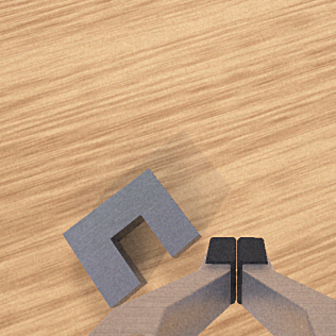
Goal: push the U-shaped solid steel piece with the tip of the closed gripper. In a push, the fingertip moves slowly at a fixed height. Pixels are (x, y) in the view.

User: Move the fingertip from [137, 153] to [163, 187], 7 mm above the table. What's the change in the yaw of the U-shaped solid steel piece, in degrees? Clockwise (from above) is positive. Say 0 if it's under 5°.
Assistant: 26
